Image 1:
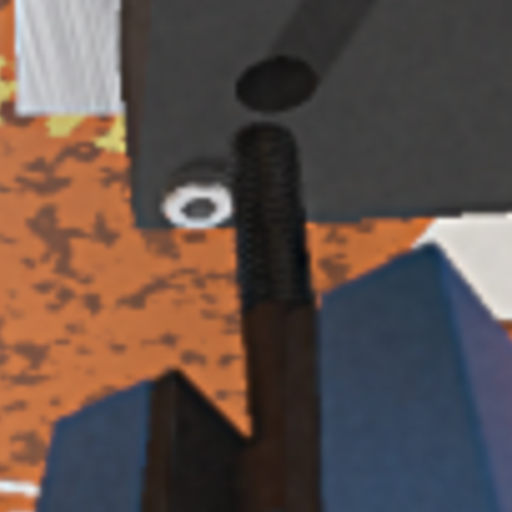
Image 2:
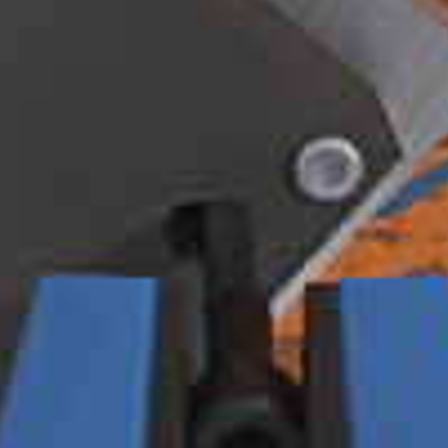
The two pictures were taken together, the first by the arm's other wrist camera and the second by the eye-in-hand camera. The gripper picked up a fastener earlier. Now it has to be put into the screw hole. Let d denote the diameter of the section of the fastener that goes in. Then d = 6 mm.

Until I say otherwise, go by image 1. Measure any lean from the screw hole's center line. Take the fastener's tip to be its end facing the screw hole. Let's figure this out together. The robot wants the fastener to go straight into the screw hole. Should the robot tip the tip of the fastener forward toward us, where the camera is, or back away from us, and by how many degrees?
Forward toward us, 3.9 degrees.

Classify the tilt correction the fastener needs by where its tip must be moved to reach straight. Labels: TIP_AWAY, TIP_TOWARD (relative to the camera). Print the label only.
TIP_TOWARD

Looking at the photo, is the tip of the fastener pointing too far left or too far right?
It's pointing too far right.

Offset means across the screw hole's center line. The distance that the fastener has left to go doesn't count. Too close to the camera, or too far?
Too far.

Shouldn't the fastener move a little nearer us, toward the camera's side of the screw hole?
Yes

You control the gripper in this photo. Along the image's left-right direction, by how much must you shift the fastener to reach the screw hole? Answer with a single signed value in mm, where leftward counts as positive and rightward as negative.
-2.0 mm
